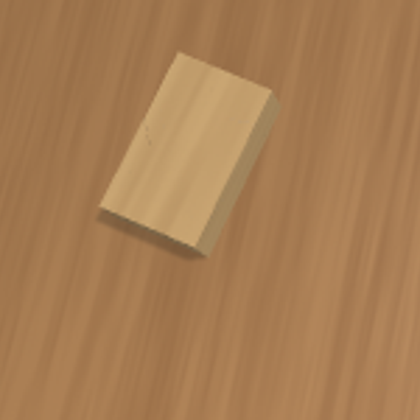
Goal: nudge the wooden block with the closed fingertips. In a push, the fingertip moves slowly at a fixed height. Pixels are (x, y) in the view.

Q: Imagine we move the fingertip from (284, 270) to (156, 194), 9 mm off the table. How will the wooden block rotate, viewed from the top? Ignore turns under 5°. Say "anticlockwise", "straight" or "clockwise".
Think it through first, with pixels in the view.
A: In the view, it goes mostly left.
The center of mass is at (193, 155).
The push's line passes below the center of mass.
Pushing left, below the center of mass, turns it clockwise.
Answer: clockwise
